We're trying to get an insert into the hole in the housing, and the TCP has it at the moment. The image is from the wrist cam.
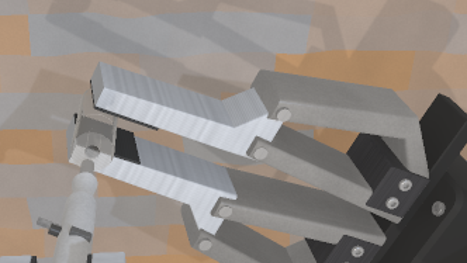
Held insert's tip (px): [87, 164]
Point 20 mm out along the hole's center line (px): [86, 188]
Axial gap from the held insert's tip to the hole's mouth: 4.0 mm
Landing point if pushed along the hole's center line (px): [89, 157]
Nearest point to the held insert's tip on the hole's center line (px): [91, 158]
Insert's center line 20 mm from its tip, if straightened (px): [81, 202]

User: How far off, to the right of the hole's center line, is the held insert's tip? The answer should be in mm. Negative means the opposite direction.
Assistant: -0.7

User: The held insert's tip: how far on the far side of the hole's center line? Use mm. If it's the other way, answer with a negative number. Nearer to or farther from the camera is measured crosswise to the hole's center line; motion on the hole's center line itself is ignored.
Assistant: 2.1

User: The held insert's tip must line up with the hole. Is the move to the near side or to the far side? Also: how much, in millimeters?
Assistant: 2.1 mm to the near side
